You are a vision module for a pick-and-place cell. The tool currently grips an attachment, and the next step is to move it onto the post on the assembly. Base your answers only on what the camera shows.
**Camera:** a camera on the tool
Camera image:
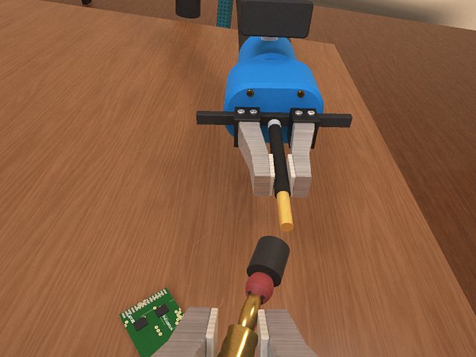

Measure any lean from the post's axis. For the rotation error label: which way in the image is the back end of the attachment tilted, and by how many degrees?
Left, 19°
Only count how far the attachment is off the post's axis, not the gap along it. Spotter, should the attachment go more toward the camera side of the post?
No
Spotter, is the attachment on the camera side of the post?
Yes
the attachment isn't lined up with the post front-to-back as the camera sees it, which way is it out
forward, toward the camera
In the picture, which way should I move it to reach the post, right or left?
right
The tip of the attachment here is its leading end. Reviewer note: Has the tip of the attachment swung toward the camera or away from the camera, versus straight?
The tip has swung 3° away from the camera.
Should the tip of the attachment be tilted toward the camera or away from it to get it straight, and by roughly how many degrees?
Toward the camera, 3°
